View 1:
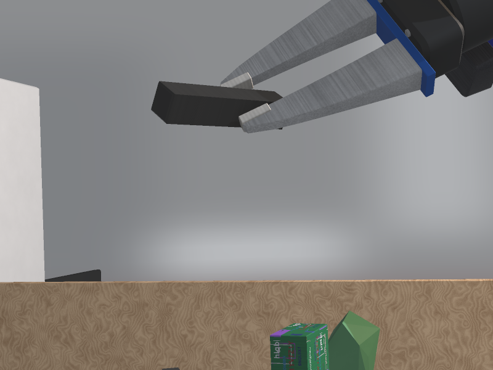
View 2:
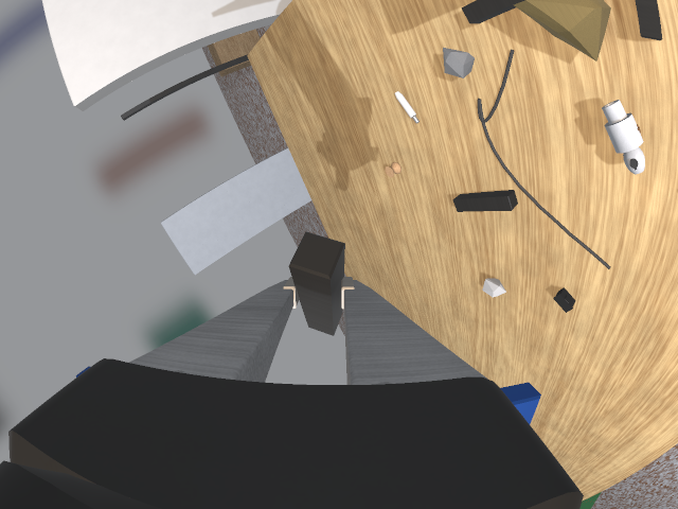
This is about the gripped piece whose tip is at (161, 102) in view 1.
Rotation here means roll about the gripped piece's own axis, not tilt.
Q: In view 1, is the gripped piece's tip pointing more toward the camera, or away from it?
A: Toward

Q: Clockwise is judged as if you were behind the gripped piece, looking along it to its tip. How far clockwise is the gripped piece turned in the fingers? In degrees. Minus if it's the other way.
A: 19
